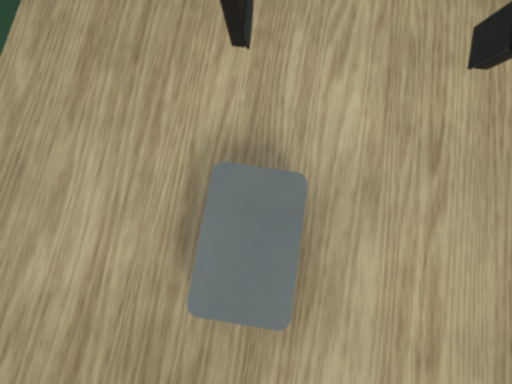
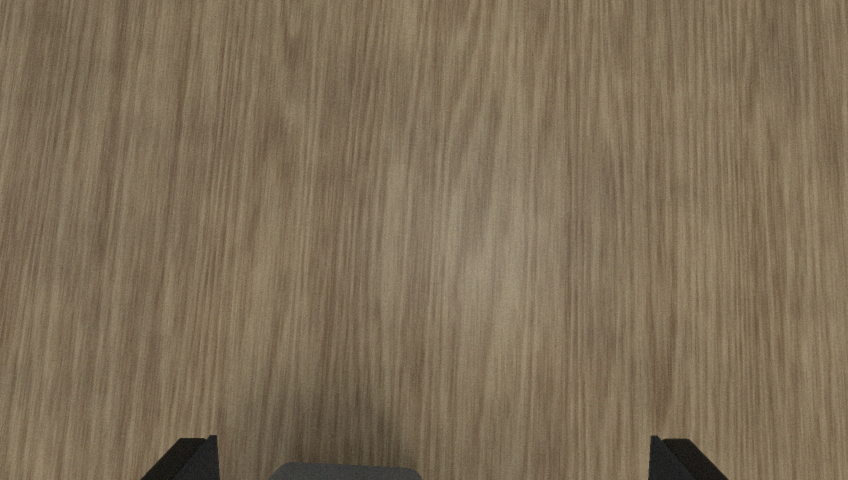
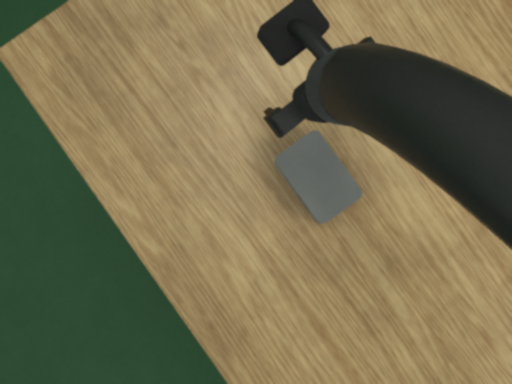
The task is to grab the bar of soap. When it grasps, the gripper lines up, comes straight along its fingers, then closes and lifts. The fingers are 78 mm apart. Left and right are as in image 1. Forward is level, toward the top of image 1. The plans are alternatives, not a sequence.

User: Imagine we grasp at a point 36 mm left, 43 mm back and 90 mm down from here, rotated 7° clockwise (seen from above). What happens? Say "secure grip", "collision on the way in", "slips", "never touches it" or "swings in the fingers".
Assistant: secure grip

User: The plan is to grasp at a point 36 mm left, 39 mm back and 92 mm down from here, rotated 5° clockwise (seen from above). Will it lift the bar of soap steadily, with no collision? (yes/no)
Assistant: yes

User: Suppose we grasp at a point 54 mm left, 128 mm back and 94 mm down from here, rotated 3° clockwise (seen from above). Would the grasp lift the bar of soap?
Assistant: No

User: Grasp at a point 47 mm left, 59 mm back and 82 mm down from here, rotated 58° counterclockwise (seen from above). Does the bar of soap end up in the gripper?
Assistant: No.

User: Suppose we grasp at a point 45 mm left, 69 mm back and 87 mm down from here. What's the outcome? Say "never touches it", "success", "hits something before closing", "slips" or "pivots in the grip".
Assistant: success

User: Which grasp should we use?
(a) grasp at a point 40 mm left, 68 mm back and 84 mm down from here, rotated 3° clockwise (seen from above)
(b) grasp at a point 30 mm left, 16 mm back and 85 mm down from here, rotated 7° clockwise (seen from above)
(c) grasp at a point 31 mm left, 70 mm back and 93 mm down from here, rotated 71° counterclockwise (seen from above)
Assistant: (a)

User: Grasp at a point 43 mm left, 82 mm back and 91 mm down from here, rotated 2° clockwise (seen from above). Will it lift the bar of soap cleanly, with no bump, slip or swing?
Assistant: Yes

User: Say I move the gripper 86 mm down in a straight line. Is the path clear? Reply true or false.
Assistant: true

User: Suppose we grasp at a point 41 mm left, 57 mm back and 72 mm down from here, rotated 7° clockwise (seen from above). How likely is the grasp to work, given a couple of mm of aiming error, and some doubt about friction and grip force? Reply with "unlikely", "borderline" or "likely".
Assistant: borderline
